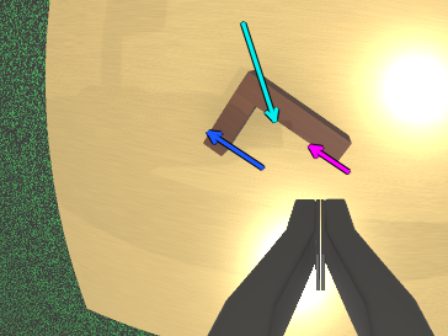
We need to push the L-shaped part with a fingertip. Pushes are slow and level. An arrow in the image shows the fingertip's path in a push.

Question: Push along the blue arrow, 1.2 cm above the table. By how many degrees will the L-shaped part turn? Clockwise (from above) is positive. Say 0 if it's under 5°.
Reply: 28
